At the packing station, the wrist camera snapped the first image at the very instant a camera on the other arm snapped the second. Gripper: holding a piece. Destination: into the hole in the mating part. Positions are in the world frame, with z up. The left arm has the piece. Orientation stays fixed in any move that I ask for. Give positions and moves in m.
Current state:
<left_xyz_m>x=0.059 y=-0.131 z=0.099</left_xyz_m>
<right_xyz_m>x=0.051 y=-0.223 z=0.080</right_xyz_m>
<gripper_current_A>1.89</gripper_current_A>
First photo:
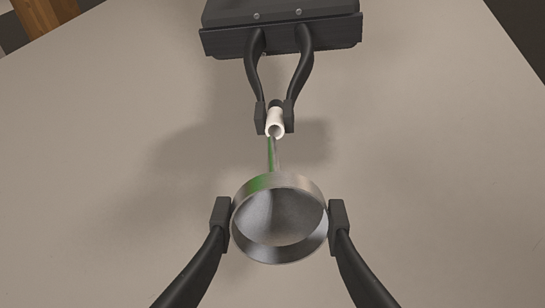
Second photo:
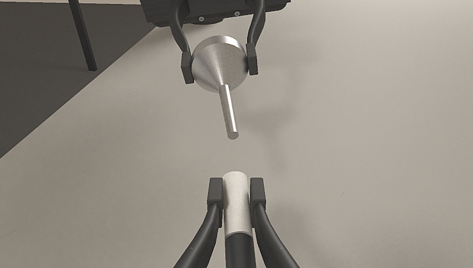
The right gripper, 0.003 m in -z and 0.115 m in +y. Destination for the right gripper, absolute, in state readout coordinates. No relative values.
x=0.051 y=-0.108 z=0.077
